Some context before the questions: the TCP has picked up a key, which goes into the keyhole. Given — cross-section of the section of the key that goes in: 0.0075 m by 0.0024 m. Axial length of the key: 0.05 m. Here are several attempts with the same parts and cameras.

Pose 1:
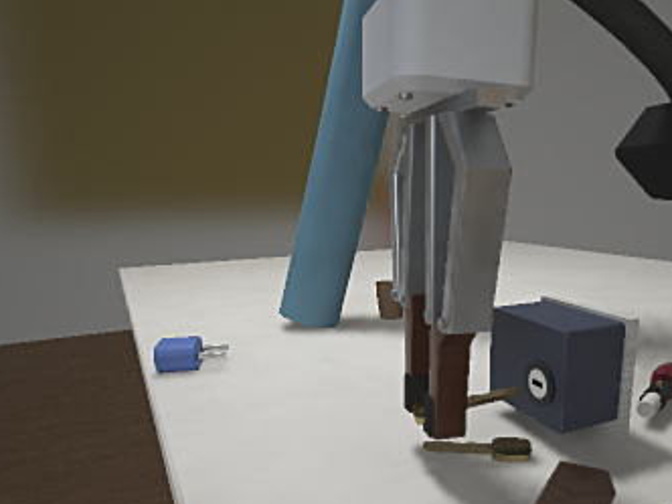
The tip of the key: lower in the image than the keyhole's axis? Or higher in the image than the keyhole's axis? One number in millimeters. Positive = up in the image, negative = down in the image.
-1
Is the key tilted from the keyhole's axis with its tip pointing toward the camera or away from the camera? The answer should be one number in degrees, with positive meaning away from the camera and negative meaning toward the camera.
-19
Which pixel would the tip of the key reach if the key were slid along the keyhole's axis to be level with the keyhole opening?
(539, 385)
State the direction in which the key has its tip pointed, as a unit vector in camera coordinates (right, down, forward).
[0.97, -0.22, 0.12]

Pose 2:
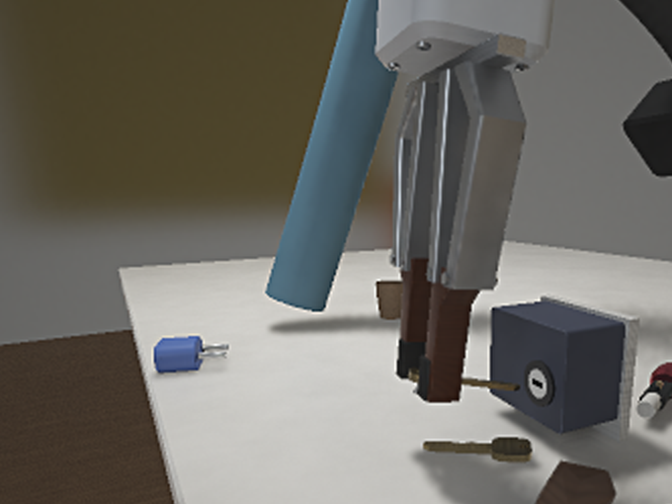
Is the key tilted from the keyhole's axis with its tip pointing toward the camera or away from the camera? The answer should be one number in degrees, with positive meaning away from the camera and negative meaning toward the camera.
-16
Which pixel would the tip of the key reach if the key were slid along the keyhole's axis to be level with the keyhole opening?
(541, 382)
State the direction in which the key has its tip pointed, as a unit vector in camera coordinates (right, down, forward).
[0.98, 0.12, 0.13]

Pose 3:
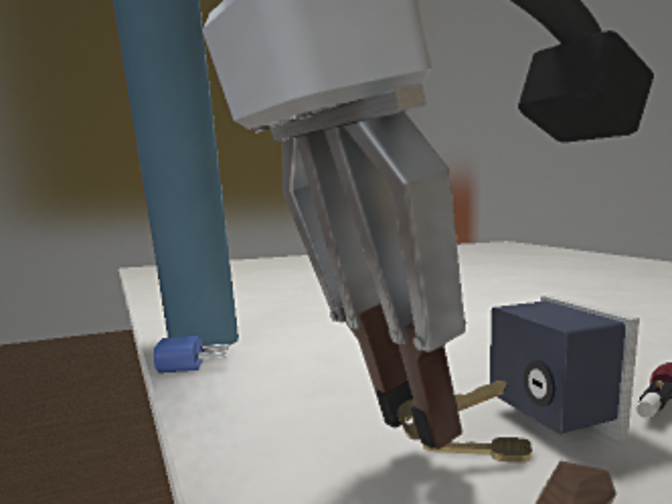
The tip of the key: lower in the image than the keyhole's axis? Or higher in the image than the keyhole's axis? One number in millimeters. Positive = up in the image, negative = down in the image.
3
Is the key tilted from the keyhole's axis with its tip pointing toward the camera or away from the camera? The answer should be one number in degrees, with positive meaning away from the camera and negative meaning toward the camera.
-15
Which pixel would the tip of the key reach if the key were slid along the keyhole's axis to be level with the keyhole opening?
(538, 377)
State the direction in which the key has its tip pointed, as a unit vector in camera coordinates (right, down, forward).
[0.92, -0.34, 0.20]

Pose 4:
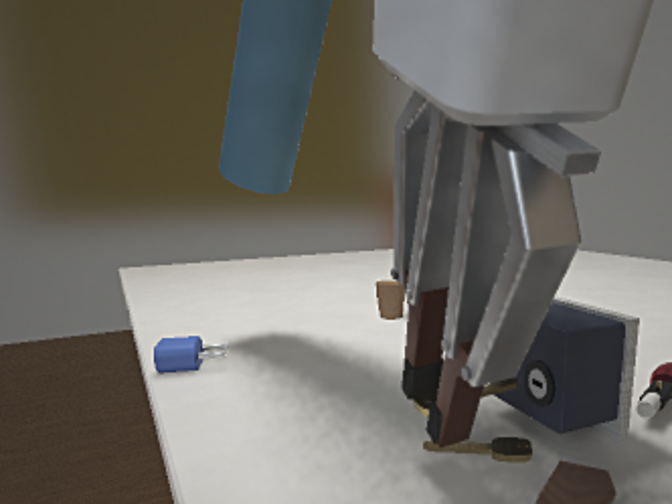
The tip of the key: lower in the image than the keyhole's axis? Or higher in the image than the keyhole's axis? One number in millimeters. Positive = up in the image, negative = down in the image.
3
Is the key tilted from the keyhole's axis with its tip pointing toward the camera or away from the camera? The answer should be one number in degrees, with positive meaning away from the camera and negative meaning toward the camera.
-2
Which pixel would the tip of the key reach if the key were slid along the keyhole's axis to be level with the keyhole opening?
(536, 377)
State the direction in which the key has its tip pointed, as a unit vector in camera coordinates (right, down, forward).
[0.89, -0.20, 0.40]

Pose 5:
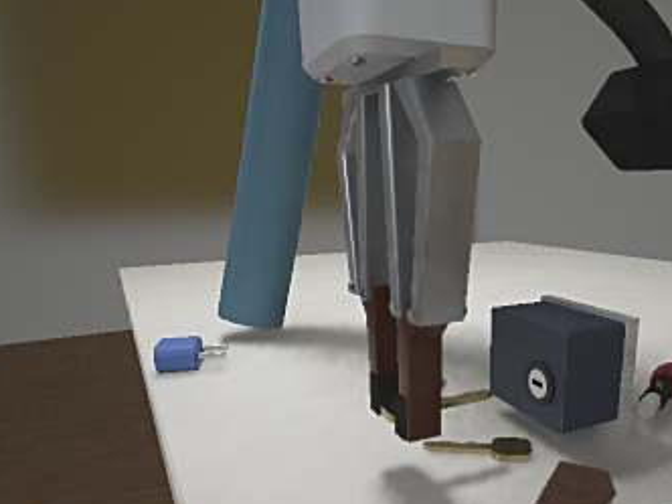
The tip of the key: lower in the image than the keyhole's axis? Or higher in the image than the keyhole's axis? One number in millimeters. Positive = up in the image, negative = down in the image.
0
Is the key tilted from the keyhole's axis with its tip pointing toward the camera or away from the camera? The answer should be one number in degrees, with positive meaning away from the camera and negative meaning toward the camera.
0
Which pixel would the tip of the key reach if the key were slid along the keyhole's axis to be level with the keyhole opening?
(537, 383)
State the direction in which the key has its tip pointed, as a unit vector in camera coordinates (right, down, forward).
[0.89, -0.14, 0.43]

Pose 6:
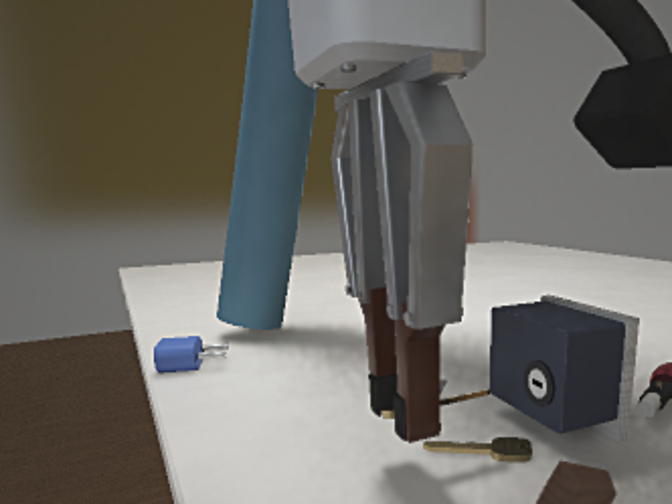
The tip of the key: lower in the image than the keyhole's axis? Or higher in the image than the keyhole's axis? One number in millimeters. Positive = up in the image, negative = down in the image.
1
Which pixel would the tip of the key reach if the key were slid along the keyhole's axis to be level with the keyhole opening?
(534, 382)
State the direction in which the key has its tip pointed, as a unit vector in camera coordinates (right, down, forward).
[0.89, -0.16, 0.43]

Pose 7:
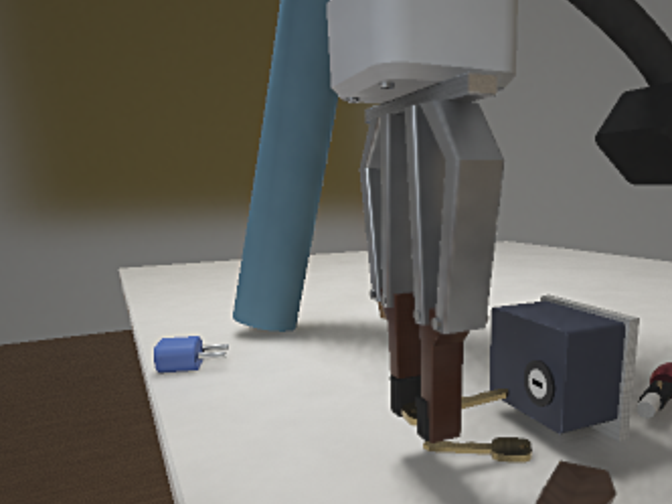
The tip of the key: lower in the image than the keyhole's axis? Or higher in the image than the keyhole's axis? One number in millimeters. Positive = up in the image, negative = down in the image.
-1
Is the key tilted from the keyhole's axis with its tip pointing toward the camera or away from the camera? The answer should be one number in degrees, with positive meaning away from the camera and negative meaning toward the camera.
-5
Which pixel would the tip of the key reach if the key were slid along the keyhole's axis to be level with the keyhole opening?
(534, 386)
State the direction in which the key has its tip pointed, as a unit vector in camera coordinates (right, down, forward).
[0.92, -0.19, 0.36]

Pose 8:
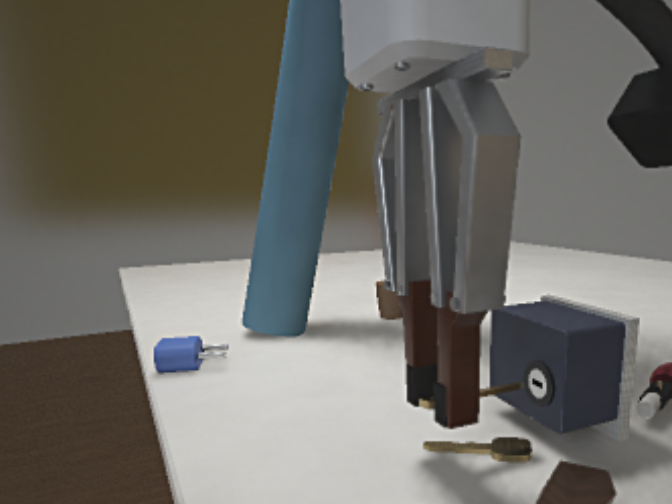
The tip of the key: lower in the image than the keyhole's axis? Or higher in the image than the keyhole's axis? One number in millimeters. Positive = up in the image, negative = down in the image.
1
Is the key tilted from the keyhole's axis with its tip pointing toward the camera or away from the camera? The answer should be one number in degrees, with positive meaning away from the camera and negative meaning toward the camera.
0
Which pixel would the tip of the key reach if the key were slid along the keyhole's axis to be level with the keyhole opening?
(536, 381)
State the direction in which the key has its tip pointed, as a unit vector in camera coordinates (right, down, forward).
[0.89, -0.14, 0.43]
